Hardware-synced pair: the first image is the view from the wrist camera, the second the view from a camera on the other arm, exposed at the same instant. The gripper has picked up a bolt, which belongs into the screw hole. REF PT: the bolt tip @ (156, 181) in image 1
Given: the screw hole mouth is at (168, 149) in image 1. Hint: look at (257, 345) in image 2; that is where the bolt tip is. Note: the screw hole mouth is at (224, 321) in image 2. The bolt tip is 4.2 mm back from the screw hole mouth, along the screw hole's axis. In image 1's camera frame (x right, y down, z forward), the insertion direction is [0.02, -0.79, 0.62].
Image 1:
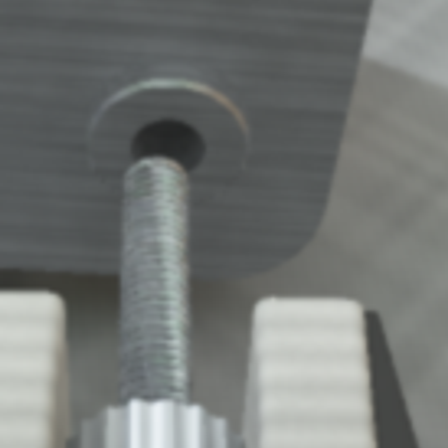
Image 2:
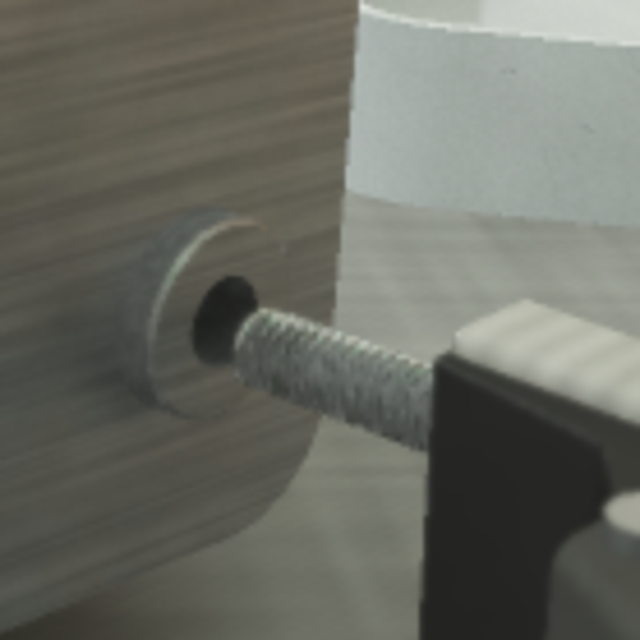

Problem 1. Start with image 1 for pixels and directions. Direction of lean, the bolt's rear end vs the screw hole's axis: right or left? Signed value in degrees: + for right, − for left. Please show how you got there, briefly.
Tip at (156, 181)
20 mm back along its center line: (155, 342)
If it were straight, that would be at (152, 343)
The difference has a component of 2.8 px right
At about 12.08 px/mm, that's 2.8 / 12.08 = 0.2 mm
Its rear end leans asin(0.2 / 20) = 1° that way, so its tip points left
So: 1
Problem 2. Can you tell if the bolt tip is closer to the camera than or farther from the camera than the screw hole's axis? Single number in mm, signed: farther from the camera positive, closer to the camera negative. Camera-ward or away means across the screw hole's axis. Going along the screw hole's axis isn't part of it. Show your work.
Image 1: tip at (156, 181), screw hole at (168, 149)
Image 2: tip at (257, 345), screw hole at (224, 321)
Let g be the gap along the axis, d the offset away from image 1's camera, and s the offset to the right in image 1
s ≈ -1.1 mm
In image 1 it looks 2.9 mm out along the axis: 0.65 g + 0.76 d = 2.9
In image 2 it looks 0.7 mm across the axis (down is positive): 0.86 d - 0.51 s = 0.7
Solving: g = 4.3 mm, d = 0.2 mm
So: 0.2
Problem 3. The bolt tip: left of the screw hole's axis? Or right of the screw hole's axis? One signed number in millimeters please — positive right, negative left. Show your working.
Tip at (156, 181), screw hole at (168, 149)
Gap along the axis ≈ 4.2 mm
Pushed straight in, it lands at (156, 150)
Its miss has a component of 11.4 px left
Scale that way ≈ 10.75 px/mm
Offset = 11.4 / 10.75 = 1.1 mm
So: -1.1
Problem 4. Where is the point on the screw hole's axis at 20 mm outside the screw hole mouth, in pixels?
(165, 305)
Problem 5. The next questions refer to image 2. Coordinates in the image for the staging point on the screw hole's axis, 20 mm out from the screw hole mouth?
(440, 405)
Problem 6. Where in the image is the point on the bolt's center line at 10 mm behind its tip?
(366, 385)
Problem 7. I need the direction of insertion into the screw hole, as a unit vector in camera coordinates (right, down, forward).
[-0.76, -0.25, 0.60]
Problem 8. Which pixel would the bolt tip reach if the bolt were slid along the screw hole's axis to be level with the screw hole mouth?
(214, 329)
